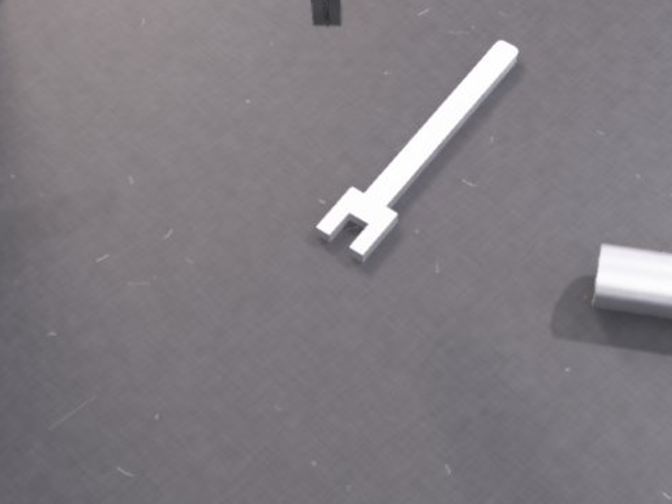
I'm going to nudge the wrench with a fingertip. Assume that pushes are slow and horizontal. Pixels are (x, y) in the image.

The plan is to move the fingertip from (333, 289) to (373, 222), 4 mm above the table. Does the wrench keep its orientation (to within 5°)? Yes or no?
Yes
